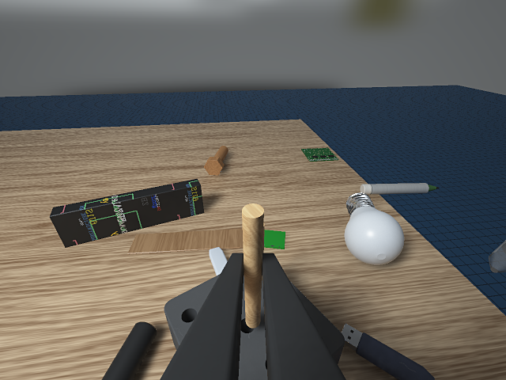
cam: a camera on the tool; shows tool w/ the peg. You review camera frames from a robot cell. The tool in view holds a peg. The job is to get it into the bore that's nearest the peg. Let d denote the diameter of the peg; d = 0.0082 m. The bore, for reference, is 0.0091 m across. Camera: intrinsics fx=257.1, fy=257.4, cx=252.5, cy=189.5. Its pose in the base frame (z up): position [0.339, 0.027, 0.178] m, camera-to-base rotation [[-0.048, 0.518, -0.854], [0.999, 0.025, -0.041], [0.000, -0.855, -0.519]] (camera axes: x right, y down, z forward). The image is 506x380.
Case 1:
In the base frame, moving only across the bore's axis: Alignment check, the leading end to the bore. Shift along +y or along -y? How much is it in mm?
-y, 3.5 mm
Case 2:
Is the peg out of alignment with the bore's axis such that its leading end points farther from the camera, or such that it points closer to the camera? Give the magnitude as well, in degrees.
farther, 4.9 deg
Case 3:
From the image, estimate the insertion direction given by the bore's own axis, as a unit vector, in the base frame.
[0.00, 0.00, -1.00]
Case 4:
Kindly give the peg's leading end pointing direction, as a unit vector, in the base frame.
[-0.09, 0.00, -1.00]
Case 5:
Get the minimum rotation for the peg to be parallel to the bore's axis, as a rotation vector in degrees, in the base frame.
[0, -5, 0]
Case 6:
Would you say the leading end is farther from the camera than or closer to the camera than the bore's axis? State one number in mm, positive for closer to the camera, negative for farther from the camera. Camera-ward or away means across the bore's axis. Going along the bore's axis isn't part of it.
1.7
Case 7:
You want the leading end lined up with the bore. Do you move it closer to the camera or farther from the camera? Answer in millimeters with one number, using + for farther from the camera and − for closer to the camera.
1.7
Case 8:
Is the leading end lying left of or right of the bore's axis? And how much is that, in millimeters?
right, 3.4 mm
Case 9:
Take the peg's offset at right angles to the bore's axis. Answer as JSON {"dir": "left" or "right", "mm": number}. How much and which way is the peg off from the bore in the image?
{"dir": "right", "mm": 3.4}
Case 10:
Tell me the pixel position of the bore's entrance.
[247, 325]
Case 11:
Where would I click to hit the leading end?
[253, 320]
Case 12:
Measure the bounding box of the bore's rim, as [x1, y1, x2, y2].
[239, 317, 254, 333]
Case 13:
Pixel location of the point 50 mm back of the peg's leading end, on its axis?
[252, 262]
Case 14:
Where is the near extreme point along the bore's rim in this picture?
[247, 333]
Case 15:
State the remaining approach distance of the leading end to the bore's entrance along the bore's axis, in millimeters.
7.2 mm
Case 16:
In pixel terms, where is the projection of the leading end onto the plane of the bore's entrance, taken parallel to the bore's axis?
[253, 328]
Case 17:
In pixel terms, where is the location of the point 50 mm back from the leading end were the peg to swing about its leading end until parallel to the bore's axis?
[253, 254]
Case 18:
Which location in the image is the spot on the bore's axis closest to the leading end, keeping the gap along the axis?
[246, 317]
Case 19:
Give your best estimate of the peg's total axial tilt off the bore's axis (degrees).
4.9 deg
